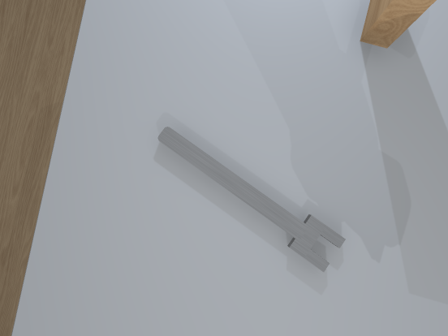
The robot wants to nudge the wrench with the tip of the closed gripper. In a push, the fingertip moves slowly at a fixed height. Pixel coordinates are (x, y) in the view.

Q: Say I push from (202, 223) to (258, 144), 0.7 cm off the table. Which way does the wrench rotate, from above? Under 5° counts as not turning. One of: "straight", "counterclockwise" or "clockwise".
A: clockwise
